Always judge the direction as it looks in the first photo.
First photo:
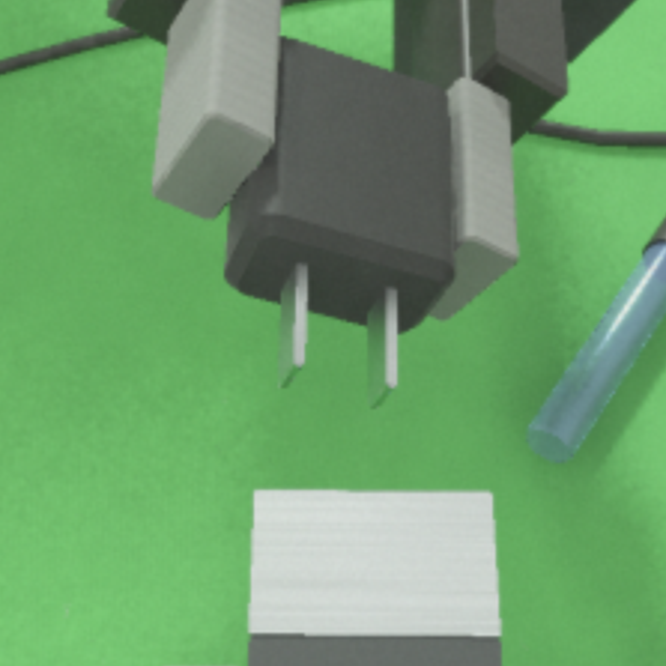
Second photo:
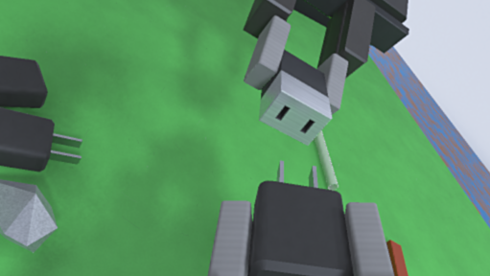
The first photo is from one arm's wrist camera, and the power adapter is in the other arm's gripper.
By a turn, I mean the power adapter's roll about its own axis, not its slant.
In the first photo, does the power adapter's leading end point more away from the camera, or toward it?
Toward
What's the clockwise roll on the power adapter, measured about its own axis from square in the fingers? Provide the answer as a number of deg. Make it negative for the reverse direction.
-11.2
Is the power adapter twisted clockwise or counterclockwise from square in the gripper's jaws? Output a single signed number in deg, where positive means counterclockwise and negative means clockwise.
+11.2
